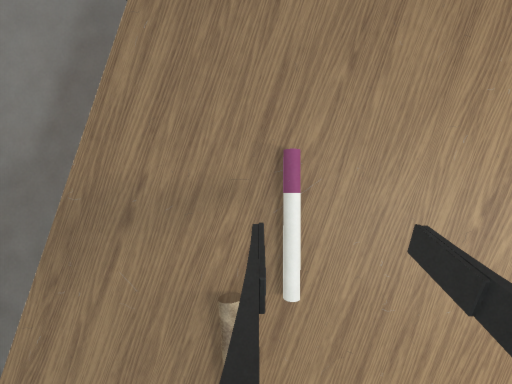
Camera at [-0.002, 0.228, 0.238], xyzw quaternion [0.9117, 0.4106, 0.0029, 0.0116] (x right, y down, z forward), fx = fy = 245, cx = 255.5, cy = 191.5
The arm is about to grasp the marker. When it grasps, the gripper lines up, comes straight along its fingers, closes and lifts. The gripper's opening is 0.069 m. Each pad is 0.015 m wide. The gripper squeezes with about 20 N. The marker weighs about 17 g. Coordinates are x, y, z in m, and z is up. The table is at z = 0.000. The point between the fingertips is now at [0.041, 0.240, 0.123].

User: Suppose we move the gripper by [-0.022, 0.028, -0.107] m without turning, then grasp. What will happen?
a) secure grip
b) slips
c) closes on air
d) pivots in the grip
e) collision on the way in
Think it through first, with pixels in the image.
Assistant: Open fingertips: [267, 174] and [344, 174]
Their height above the table: 0.016 m
Way in: clear.
The fingers overlap it by 0.002 m from their tips.
They meet a corner or a slope.
That's too steep for friction to hold.
Answer: b

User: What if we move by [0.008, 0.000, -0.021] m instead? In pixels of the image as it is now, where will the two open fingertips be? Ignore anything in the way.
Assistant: [271, 239] and [396, 240]

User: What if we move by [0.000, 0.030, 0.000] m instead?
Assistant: [311, 194] and [459, 195]

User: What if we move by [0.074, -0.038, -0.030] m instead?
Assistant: [295, 359] and [410, 361]

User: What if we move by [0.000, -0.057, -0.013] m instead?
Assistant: [181, 302] and [311, 304]
